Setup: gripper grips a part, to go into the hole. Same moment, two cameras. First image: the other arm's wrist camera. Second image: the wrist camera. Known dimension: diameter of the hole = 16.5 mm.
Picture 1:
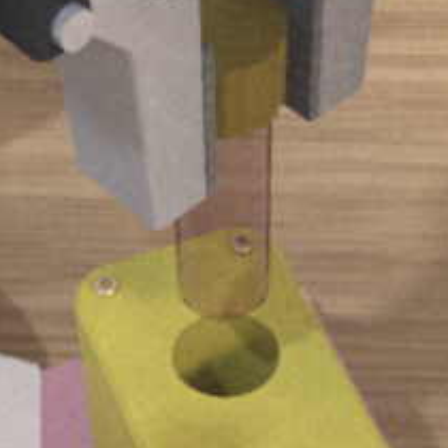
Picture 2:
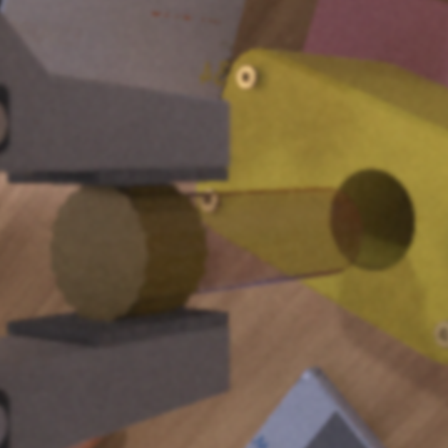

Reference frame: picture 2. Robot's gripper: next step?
It's lined up and straight, so push it straight in.
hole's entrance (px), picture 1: [225, 354]
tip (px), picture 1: [223, 288]
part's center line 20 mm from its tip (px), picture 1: [221, 190]
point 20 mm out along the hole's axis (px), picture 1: [223, 264]
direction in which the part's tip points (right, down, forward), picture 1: [0.06, 0.52, 0.85]
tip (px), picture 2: [329, 230]
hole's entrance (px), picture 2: [371, 219]
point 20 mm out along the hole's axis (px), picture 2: [296, 226]
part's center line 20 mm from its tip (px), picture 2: [245, 238]
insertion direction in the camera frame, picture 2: [0.60, 0.00, 0.80]
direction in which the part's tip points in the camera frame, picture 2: [0.60, 0.00, 0.80]
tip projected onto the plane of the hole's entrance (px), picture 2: [377, 226]
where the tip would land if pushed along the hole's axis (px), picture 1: [225, 346]
